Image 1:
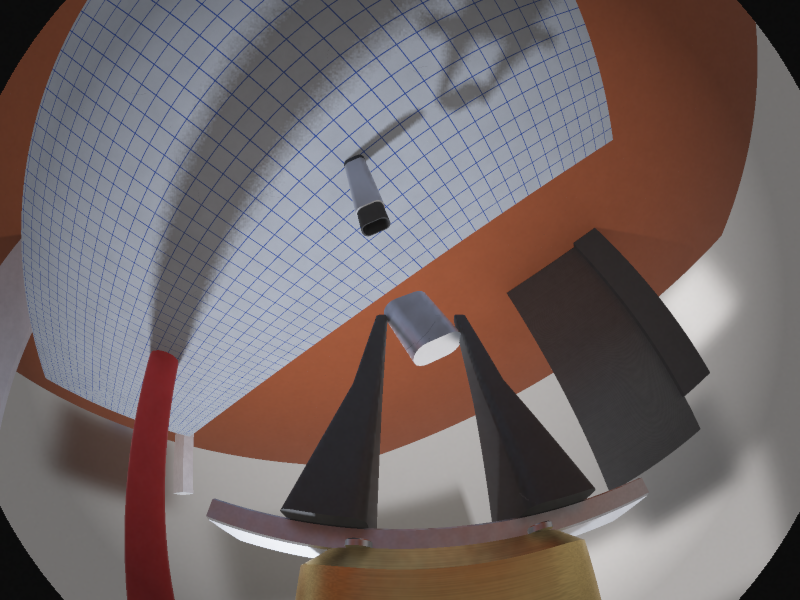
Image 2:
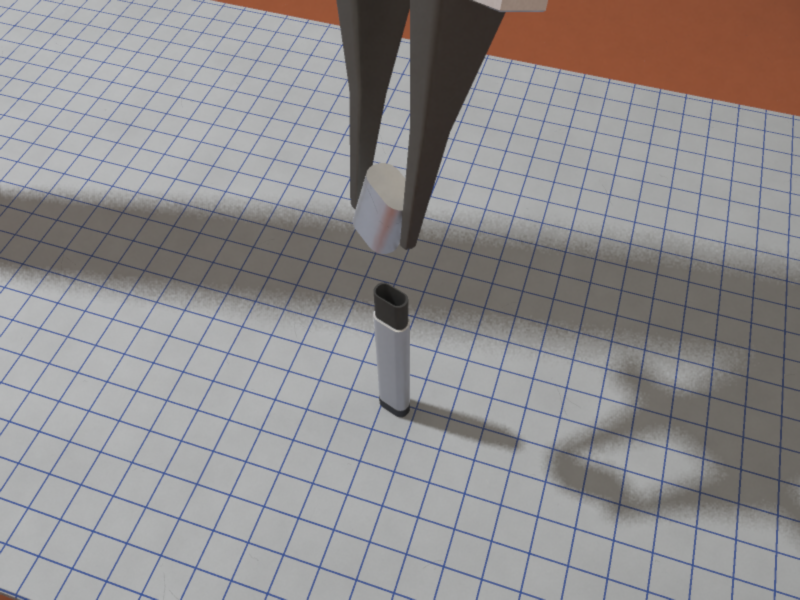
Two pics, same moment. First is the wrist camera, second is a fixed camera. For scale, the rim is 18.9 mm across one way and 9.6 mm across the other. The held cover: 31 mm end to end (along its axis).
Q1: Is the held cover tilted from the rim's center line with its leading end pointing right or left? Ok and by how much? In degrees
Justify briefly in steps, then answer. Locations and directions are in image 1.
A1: Leading end at [405, 306]
30 mm back along its center line: [437, 347]
If it were straight, that would be at [423, 357]
The difference has a component of 16.1 px right
At about 2.33 px/mm, that's 16.1 / 2.33 = 6.9 mm
Its rear end leans asin(6.9 / 30) = 13° that way, so its leading end points left
So: left, 13°

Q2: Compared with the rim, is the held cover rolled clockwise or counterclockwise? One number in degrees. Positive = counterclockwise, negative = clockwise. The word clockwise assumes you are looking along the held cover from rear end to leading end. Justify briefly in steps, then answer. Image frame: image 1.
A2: Across its leading end, its midline runs from [383, 314] to [426, 298]
Matched to the rim, that would run from [385, 319] to [425, 293]
So it's rolled about 17° clockwise
So: -17

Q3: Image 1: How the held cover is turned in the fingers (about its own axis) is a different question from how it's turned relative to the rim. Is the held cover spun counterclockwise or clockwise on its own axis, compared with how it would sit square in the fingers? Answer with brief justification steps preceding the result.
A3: Across its leading end, its midline runs from [383, 314] to [426, 298]
Square in the fingers, that would run from [383, 312] to [426, 299]
So it's rolled about 5° counterclockwise
So: counterclockwise

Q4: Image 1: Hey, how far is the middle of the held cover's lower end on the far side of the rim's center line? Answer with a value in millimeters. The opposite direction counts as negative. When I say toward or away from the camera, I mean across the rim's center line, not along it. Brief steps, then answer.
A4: Image 1: leading end at [405, 306], rim at [375, 226]
Image 2: leading end at [375, 231], rim at [390, 294]
Let g be the gap along the axis, d the offset away from image 1's camera, and s the offset to the right in image 1
s ≈ 1.6 mm
In image 1 it looks 41.1 mm out along the axis: 0.56 g + 0.83 d - 0.01 s = 41.1
In image 2 it looks 27.2 mm out along the axis: 0.57 g - 0.59 d - 0.57 s = 27.2
Solving: g = 59.2 mm, d = 9.6 mm
So: 9.6

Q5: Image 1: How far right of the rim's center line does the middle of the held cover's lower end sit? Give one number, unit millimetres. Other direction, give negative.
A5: 1.6

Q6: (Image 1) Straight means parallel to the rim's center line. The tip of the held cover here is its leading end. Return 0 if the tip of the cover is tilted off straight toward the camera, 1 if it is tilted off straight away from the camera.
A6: 1

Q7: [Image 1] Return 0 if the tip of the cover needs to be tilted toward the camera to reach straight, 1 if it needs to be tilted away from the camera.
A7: 0

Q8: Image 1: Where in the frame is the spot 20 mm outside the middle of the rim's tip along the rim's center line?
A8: [382, 245]

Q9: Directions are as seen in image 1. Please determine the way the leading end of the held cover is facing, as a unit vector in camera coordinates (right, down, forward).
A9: [-0.43, -0.57, 0.70]

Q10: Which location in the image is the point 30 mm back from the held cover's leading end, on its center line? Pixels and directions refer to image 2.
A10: [391, 188]

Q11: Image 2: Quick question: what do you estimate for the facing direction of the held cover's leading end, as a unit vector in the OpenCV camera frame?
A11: [-0.23, 0.48, 0.84]

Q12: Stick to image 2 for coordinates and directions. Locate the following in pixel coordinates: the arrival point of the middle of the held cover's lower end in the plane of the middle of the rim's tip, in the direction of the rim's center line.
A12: [380, 308]

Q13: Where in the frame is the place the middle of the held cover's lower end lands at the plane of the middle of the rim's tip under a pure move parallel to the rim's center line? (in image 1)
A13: [382, 237]

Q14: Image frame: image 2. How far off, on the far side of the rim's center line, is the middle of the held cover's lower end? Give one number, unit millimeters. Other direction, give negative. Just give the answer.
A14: -8.0

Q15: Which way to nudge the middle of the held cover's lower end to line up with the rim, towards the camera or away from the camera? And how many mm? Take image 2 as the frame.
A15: away, 8.0 mm
